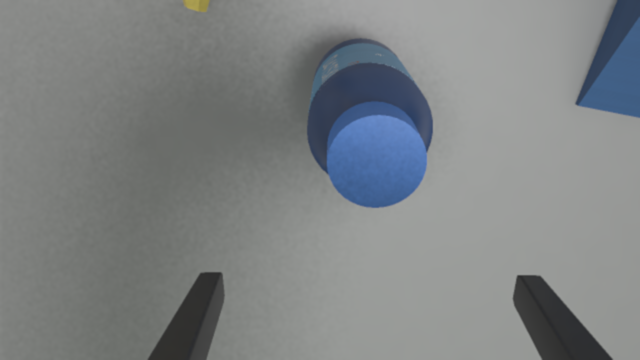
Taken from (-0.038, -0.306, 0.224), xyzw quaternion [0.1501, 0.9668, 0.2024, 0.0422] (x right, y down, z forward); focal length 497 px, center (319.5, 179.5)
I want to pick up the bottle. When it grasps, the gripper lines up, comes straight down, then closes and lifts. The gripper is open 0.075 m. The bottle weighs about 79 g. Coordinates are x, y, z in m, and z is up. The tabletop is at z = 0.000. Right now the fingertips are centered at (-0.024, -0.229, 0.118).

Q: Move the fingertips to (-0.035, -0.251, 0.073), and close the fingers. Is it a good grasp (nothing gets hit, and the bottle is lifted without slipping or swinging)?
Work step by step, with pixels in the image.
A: Open fingertips: (256, 142) and (491, 142)
Their height above the table: 0.073 m
Way in: clear.
The fingers overlap it by 0.021 m from their tips.
Width at the pads: 0.033 m
Once gripped, the pads press on it about 30° from head-on.
Weight: about 79 g
Center of mass: (365, 111), 0.001 m horizontally from the middle of where it's gripped
The pads can hold that.
Answer: Yes.
